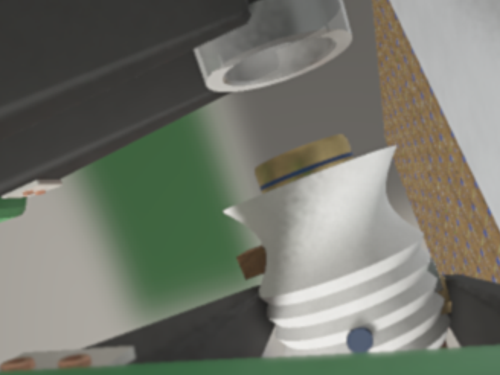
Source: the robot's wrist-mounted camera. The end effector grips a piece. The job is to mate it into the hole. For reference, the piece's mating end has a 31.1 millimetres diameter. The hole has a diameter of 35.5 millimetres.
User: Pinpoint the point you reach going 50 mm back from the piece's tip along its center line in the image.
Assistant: [352, 298]
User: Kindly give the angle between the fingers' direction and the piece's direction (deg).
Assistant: 91°
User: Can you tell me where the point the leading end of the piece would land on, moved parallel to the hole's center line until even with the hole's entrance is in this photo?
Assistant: [269, 59]
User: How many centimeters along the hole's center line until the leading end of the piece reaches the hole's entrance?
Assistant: 2.72 cm
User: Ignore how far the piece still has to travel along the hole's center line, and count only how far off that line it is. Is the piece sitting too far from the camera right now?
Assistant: No
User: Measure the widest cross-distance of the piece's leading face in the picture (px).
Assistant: 94 px
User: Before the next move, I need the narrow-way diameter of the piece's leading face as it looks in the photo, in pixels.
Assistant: 9 px
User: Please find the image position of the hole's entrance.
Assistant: [279, 63]
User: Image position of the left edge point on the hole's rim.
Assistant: [226, 81]
